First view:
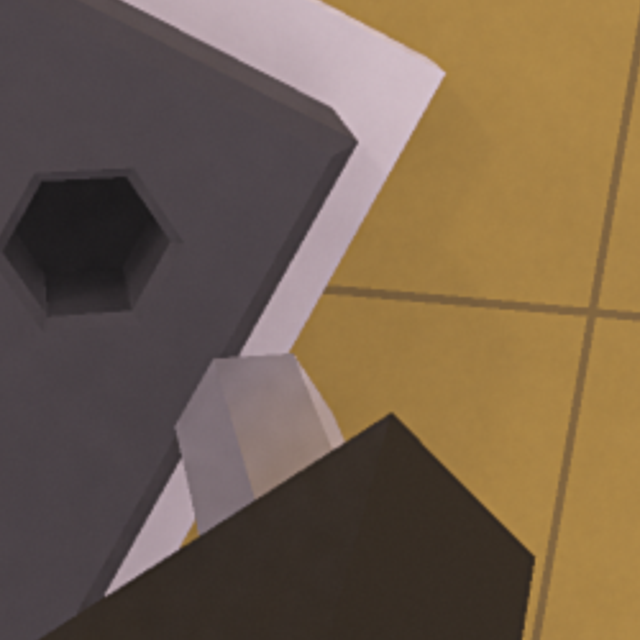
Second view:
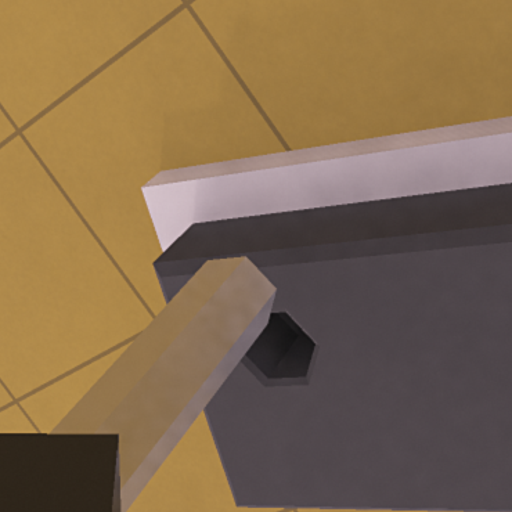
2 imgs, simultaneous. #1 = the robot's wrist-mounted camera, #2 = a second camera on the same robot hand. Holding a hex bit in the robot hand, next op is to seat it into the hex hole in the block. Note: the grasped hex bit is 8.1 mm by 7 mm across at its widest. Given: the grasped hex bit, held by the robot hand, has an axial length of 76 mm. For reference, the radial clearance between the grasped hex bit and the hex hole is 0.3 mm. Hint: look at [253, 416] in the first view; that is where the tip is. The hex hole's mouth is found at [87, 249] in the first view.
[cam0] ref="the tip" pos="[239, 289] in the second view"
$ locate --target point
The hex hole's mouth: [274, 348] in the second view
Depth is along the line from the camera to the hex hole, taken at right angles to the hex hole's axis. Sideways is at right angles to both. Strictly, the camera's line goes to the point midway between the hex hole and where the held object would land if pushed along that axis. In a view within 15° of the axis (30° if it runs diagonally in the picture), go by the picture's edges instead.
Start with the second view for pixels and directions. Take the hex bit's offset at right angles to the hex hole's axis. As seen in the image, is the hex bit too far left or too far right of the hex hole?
Too far left

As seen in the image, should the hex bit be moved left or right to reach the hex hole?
Right

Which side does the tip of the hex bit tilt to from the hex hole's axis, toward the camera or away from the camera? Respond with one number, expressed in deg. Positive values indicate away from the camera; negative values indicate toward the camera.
0

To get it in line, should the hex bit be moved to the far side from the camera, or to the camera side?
To the far side from the camera, 9.0 mm.

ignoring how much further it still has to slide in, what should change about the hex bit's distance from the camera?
make it farther

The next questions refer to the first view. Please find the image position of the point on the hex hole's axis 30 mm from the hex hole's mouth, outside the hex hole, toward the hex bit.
[118, 432]

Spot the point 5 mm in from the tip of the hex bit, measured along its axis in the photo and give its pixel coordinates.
[264, 448]

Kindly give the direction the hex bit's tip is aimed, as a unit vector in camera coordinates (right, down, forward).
[-0.32, -0.20, 0.92]

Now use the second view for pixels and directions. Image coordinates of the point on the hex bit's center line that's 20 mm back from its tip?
[141, 407]

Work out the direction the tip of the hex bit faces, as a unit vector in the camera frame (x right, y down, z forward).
[0.43, -0.43, 0.79]

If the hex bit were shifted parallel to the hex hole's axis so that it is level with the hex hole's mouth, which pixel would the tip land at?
[270, 253]

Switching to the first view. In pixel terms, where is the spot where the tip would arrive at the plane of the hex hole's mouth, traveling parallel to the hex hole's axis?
[238, 372]

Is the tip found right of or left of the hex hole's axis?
right

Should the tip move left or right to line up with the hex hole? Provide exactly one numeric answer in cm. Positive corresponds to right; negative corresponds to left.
-0.60

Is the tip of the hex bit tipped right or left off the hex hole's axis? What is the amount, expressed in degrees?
0°

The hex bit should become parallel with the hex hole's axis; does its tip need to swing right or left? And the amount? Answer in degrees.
0°
